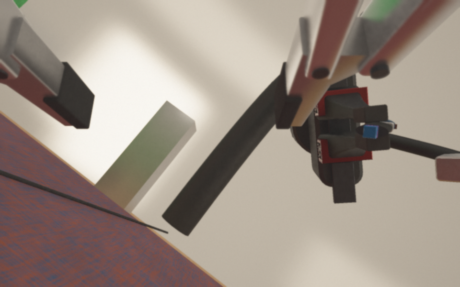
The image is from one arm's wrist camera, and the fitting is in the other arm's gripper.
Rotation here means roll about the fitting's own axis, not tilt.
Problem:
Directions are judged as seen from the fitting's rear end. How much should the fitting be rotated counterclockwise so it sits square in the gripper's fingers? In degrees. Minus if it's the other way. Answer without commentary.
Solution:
-9
